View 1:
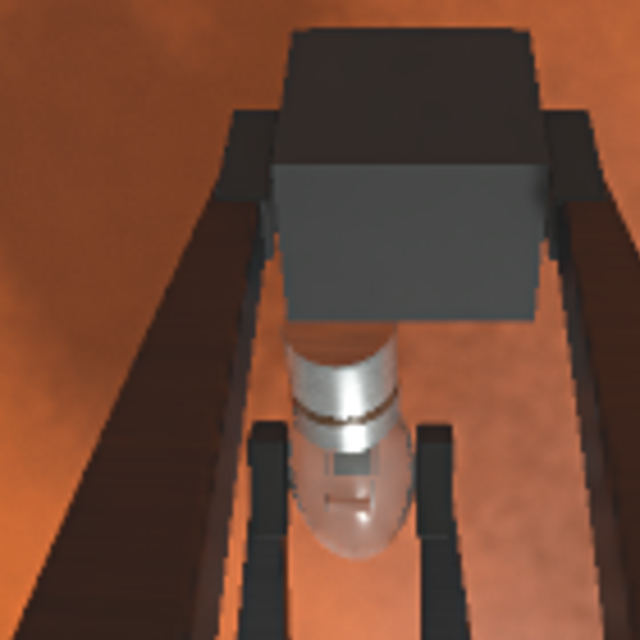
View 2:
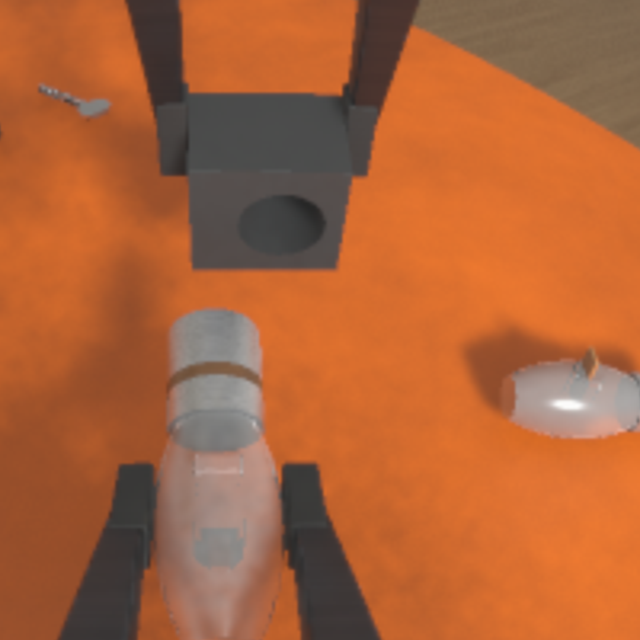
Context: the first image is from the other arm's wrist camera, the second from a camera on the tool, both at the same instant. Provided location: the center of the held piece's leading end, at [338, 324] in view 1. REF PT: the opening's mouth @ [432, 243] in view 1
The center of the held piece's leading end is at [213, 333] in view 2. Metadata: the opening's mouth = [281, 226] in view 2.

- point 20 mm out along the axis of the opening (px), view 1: [430, 340]
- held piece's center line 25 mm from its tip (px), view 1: [347, 418]
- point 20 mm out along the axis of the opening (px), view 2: [286, 298]
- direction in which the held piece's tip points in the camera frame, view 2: [-0.03, -0.93, 0.37]
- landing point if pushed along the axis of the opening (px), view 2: [212, 247]
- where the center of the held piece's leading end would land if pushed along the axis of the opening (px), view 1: [331, 211]
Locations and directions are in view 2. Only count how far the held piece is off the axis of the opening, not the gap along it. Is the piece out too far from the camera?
Yes
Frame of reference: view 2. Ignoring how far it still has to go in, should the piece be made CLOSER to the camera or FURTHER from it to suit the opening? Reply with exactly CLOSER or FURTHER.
CLOSER
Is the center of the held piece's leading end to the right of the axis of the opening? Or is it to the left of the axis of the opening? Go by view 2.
left
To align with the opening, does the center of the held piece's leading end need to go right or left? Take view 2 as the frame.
right
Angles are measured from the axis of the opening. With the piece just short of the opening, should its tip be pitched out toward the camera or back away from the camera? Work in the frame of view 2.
Back away from the camera
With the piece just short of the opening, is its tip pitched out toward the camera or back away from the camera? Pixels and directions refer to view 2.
Out toward the camera
